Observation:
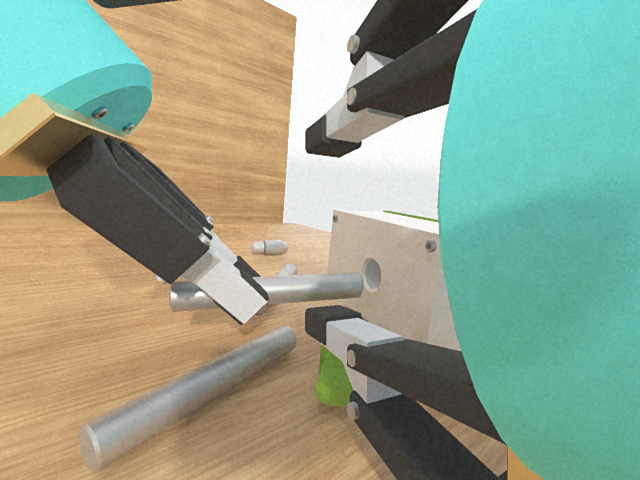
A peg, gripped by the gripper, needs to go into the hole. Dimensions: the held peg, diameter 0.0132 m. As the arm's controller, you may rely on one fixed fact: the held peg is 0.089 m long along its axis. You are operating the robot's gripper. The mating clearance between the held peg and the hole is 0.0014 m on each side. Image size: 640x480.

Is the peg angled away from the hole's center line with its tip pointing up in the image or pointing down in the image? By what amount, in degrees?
0 degrees

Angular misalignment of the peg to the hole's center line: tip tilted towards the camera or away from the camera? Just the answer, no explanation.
Towards

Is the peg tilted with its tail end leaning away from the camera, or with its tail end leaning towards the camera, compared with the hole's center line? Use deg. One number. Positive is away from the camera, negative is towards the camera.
8

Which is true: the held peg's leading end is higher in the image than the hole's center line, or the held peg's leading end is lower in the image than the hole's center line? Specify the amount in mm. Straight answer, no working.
4.9 mm lower

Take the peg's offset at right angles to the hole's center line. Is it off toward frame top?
No

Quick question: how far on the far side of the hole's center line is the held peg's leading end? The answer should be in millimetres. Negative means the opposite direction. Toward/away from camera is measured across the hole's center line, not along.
-2.8

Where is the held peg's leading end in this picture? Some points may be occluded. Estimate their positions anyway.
(358, 284)

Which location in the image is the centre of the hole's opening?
(370, 274)

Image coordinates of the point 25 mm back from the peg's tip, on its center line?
(312, 287)

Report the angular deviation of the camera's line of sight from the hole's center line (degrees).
56

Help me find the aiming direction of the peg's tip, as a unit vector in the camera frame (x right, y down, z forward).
[0.95, -0.02, 0.30]

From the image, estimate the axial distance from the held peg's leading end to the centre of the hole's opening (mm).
9.8

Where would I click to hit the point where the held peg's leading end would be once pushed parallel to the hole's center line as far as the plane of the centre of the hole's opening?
(374, 283)

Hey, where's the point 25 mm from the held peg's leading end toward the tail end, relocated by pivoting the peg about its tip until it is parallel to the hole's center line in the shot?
(314, 287)

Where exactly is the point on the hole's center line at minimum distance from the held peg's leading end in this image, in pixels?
(355, 275)
